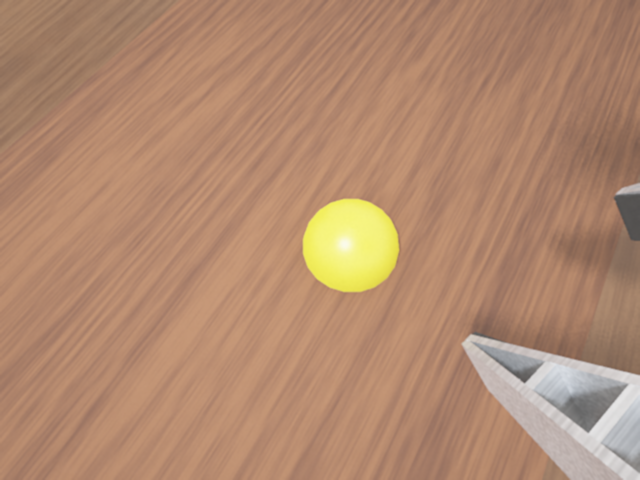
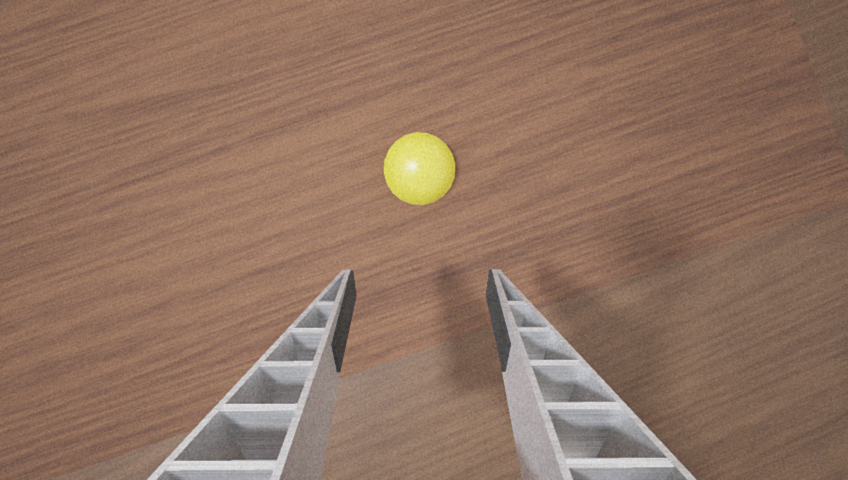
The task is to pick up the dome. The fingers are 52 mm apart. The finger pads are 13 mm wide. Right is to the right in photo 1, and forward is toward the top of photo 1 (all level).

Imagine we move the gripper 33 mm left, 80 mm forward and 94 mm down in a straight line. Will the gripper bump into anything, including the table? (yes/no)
yes
